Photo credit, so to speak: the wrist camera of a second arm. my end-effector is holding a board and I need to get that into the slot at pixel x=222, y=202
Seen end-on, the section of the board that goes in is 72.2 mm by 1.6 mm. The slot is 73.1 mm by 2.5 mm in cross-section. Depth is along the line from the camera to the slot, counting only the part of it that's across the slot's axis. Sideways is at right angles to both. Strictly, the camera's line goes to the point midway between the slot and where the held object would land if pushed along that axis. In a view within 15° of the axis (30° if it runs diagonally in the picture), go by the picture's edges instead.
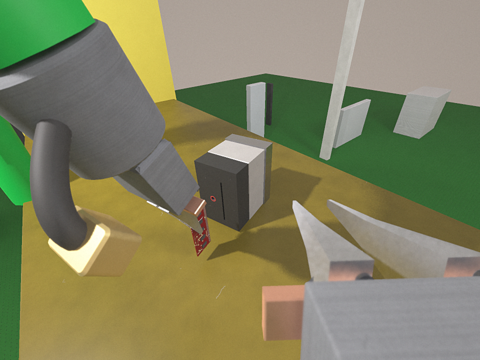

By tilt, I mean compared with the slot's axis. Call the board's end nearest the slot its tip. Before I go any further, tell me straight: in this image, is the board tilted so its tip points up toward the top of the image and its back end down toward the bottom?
Yes
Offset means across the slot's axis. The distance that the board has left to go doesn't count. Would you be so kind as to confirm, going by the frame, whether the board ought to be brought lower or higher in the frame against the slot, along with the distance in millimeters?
Higher, 5 mm
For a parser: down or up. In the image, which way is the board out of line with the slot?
down
